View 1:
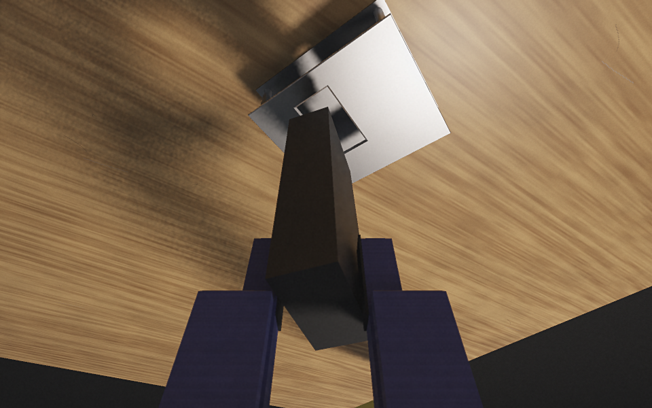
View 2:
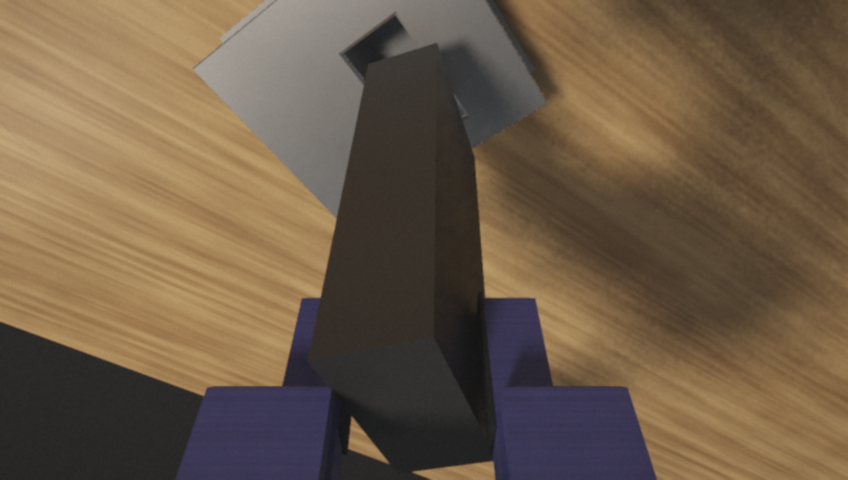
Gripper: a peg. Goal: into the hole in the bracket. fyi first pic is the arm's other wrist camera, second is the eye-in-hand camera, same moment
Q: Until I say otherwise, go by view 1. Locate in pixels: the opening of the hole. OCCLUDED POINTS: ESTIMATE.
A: [332, 124]

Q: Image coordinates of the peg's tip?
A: [321, 146]

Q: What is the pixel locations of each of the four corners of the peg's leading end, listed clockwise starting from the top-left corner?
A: [289, 119], [328, 106], [350, 171], [316, 181]

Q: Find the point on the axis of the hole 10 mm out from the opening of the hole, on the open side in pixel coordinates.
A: [332, 134]

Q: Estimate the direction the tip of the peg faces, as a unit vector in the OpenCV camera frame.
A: [-0.02, -0.62, 0.78]

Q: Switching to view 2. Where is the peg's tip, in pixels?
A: [424, 113]

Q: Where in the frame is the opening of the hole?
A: [406, 86]

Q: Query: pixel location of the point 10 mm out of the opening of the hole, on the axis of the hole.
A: [405, 98]

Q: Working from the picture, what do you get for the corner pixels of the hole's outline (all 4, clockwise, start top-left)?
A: [342, 54], [395, 15], [465, 116], [416, 147]

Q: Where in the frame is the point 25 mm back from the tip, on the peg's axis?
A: [422, 161]

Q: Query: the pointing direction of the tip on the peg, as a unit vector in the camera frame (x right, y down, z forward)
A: [0.02, -0.68, 0.73]

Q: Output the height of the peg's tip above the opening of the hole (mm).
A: 22

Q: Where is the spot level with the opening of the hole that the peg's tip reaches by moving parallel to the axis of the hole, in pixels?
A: [424, 85]

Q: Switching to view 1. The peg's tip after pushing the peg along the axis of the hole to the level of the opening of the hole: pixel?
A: [321, 125]

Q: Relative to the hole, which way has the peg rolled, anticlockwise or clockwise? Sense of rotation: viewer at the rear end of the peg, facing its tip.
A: clockwise

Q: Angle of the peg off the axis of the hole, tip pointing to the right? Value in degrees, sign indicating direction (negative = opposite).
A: -1

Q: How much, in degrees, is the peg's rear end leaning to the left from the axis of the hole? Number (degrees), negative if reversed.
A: -1

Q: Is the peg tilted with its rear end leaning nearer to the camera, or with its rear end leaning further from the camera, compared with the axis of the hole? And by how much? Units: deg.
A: 6 deg nearer

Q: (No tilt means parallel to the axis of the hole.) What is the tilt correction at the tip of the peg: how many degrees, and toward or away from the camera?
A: 6° toward the camera

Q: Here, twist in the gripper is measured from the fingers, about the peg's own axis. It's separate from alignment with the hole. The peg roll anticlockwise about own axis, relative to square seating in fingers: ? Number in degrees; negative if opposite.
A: 18

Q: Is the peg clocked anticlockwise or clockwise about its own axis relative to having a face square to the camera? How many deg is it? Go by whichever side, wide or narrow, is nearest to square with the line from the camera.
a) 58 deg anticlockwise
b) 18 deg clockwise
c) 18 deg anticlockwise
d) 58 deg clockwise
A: c
